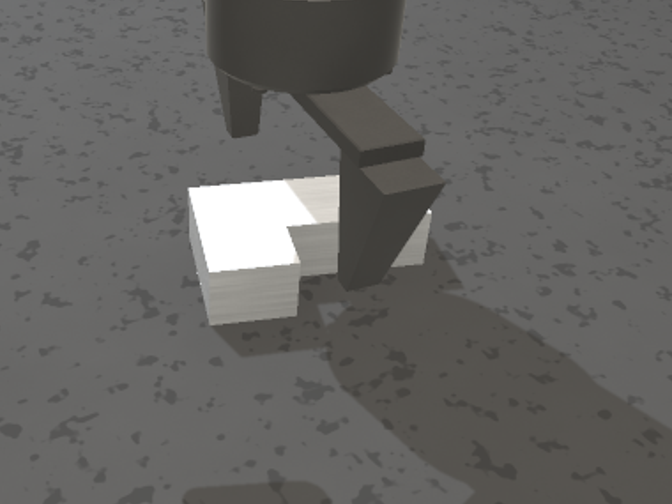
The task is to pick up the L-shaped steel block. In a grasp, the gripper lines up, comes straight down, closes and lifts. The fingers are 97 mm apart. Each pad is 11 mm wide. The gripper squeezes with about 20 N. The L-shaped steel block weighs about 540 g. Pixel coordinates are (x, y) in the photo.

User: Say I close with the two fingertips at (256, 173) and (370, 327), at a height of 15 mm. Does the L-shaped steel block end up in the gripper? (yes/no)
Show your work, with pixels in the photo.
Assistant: Way in: clear.
The fingers overlap it by 8 mm from their tips.
Width at the pads: 34 mm
Once gripped, the pads press on it head-on.
Weight: about 540 g
Center of mass: (295, 235), 6 mm horizontally from the middle of where it's gripped
The pads can hold that.
Answer: yes
